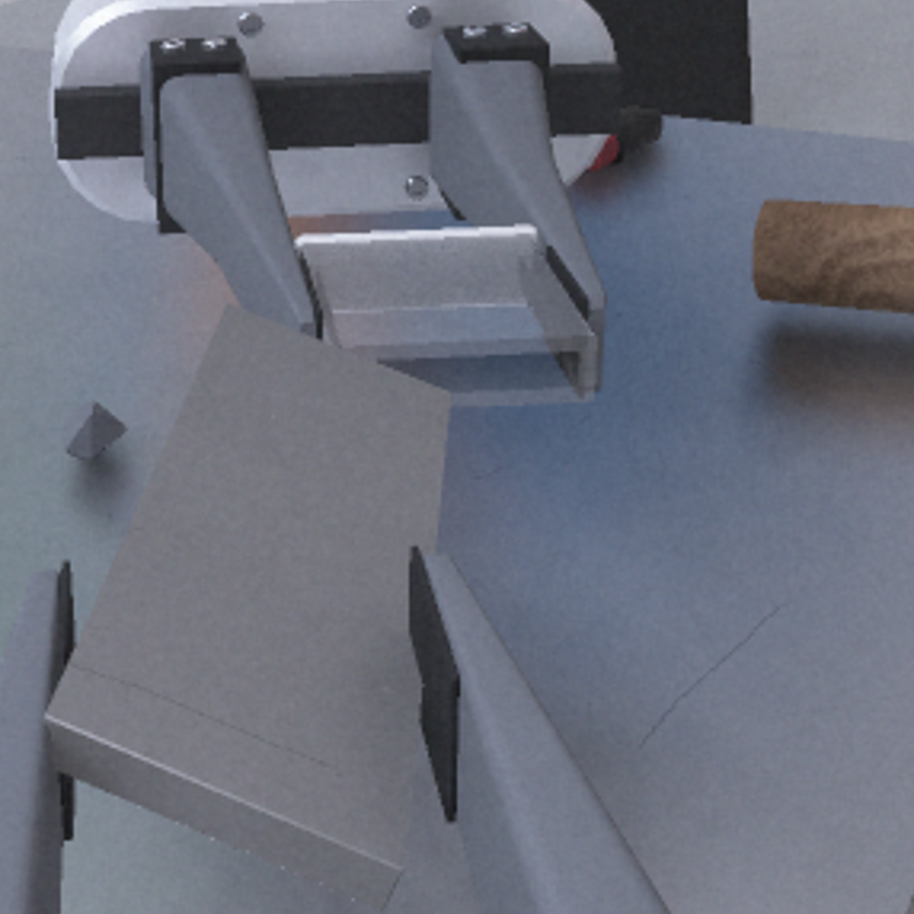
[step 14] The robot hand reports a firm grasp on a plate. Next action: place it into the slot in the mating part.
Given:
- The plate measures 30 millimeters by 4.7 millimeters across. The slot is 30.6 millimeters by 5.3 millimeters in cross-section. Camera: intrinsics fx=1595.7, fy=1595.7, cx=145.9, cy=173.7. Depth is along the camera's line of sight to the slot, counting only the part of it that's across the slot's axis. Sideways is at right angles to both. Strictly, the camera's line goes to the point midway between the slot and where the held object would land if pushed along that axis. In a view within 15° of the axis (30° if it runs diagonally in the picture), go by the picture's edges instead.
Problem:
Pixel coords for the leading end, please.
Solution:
(332, 362)

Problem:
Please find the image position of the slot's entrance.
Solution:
(462, 374)

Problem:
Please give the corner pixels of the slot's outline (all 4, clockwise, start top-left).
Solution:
(346, 361), (579, 351), (578, 387), (346, 397)

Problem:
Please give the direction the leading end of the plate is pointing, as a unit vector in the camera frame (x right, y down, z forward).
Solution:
[0.22, -0.31, 0.92]

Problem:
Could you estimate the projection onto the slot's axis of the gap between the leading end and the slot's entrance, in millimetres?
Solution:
6.0

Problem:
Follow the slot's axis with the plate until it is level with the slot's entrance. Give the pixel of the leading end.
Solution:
(326, 341)

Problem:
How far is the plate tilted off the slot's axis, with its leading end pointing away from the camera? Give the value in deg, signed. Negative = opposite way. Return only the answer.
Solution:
+5

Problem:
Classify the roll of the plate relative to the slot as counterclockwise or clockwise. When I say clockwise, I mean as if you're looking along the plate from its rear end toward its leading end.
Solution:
clockwise

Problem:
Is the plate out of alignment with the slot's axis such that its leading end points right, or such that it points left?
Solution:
right

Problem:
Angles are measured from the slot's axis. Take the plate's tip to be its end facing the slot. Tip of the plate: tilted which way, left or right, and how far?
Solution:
12° to the right

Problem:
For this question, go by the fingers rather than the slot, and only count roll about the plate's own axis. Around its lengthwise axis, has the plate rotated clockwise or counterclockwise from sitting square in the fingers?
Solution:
clockwise

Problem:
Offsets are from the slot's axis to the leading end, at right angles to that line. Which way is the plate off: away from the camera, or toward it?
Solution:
toward
